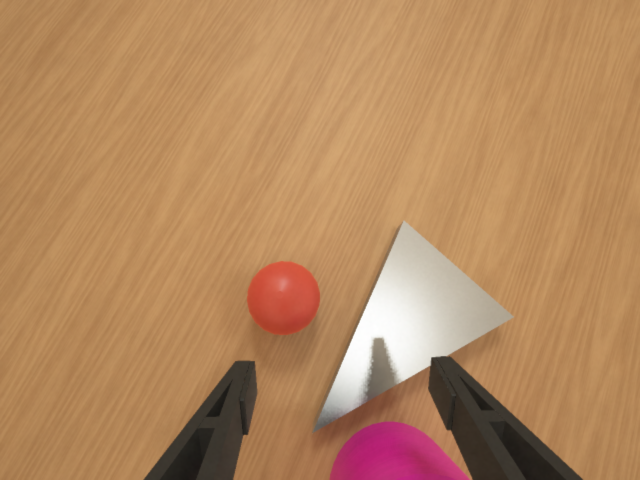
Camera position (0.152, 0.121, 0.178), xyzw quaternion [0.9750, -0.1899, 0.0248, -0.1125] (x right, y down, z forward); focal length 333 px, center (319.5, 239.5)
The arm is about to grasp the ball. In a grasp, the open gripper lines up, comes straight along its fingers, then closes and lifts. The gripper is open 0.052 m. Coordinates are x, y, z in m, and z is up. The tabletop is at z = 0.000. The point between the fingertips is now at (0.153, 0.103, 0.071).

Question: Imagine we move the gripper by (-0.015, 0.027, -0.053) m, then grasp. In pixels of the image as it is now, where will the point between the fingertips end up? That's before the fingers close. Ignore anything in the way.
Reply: (283, 311)

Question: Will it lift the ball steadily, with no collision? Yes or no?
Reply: Yes

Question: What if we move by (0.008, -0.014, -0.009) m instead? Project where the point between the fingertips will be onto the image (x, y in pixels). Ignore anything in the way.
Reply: (379, 403)
